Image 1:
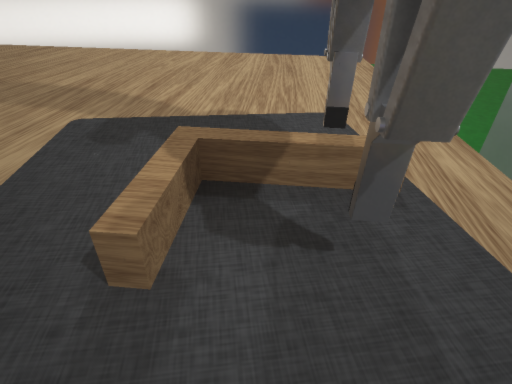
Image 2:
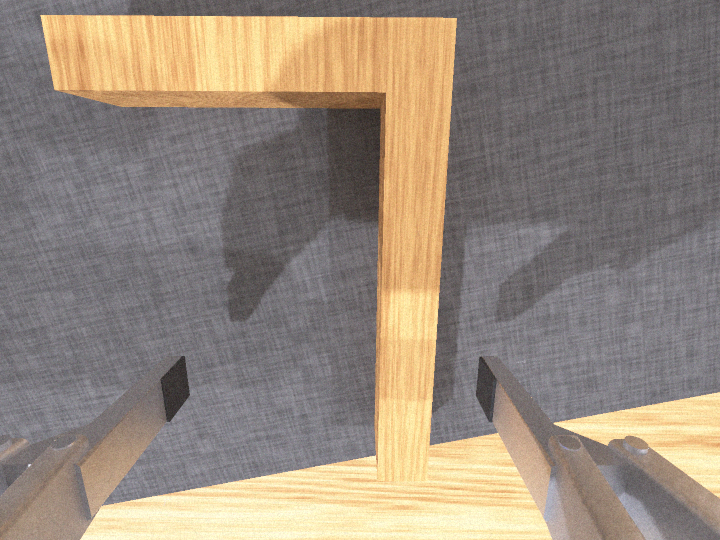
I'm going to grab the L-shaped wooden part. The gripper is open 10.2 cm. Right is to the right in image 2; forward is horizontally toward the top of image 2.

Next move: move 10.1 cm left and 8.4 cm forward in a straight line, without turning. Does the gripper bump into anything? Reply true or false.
true
